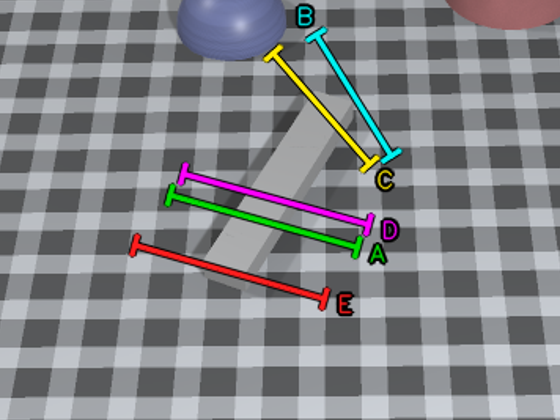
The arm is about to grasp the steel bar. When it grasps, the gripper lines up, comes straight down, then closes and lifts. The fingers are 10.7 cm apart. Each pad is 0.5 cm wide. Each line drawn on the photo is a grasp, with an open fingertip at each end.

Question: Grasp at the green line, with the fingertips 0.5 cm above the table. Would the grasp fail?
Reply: No
